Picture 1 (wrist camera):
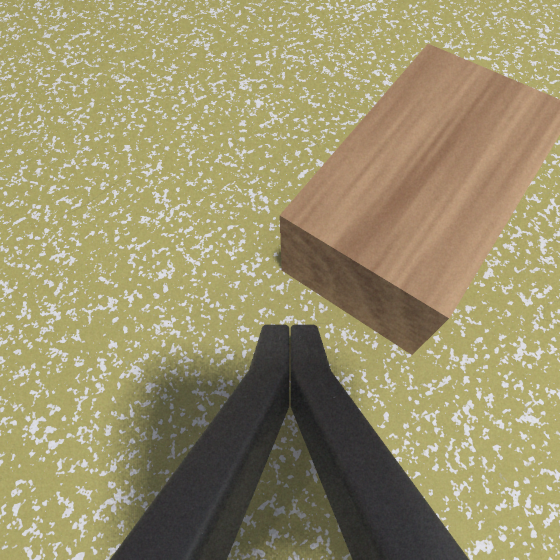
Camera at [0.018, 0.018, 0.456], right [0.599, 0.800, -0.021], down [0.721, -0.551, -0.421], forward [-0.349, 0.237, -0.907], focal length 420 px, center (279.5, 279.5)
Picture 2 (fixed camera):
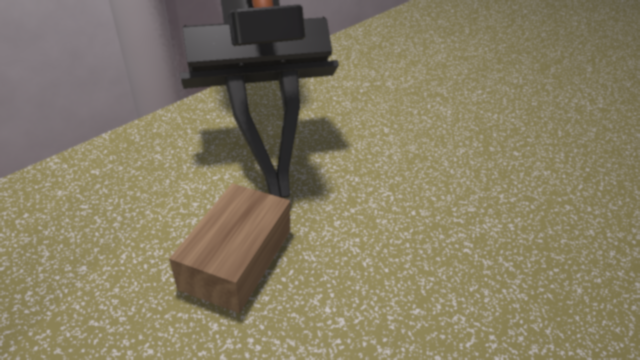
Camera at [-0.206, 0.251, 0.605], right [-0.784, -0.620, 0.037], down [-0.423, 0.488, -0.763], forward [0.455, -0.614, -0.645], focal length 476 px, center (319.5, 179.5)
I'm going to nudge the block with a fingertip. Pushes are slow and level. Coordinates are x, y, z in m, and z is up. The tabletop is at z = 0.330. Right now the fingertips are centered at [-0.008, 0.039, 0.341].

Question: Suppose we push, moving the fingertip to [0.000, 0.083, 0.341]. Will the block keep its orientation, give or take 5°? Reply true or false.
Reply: false
